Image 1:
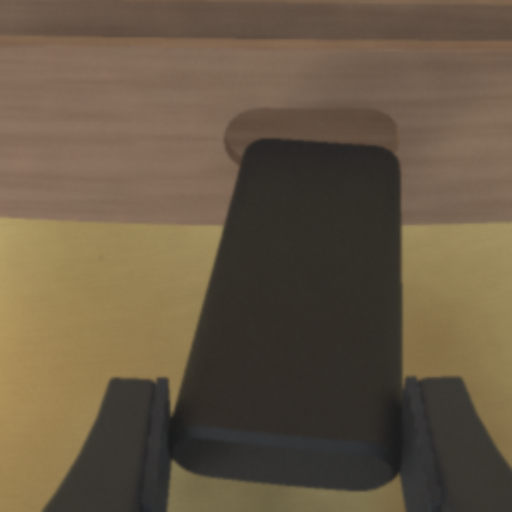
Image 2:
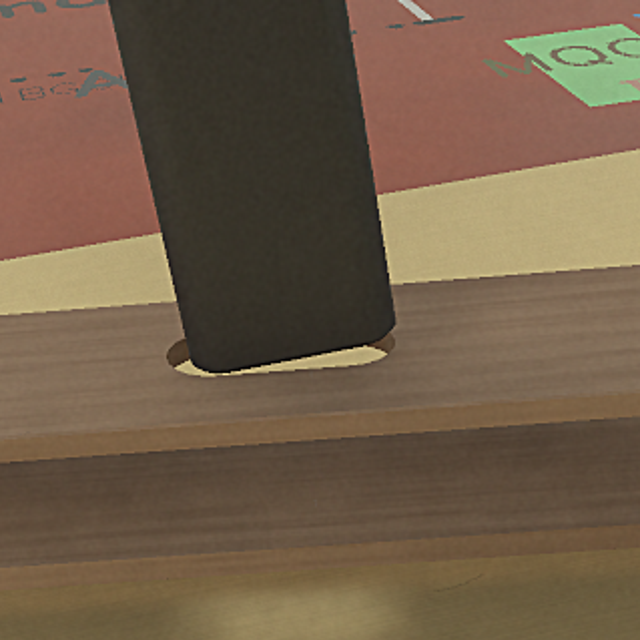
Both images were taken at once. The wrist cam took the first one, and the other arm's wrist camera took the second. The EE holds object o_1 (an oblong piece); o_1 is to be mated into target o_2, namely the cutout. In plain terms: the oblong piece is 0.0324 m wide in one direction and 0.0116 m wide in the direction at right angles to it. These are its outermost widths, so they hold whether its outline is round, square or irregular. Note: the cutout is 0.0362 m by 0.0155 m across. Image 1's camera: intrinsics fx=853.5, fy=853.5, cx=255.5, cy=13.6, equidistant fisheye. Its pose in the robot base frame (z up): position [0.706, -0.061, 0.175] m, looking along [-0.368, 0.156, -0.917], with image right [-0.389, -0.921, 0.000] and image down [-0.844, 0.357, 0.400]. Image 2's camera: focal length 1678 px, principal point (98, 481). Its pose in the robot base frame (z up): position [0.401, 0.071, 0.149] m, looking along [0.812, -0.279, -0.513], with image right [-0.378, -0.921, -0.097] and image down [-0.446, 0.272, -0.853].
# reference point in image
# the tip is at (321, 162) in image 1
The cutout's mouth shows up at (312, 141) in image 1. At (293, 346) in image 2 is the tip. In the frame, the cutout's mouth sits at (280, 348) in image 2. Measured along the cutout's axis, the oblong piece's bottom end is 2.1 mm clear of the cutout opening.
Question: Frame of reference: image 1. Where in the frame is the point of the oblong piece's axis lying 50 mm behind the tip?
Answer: (299, 336)
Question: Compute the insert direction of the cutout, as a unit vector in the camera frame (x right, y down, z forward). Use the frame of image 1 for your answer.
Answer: [0.00, -0.40, 0.92]
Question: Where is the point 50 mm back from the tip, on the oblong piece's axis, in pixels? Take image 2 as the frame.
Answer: (233, 36)
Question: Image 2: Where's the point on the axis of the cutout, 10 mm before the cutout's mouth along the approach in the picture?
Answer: (277, 290)
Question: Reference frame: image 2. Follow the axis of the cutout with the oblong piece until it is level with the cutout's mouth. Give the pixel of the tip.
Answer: (294, 358)
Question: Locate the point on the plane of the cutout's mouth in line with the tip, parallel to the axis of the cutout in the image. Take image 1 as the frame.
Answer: (320, 156)
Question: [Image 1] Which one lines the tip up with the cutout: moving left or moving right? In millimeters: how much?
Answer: left, 1 mm
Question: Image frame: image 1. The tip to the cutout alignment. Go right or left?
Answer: left
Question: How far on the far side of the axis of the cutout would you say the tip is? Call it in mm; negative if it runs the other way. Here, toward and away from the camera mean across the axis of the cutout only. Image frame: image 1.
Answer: 4
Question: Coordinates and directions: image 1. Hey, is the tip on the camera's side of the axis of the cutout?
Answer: no
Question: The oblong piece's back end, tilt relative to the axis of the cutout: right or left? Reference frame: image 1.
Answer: left
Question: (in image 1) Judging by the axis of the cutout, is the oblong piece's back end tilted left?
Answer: yes
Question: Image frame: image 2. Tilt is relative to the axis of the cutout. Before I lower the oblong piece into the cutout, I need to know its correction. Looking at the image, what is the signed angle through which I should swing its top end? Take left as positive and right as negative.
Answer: -8°
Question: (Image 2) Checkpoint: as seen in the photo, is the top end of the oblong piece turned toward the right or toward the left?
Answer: left
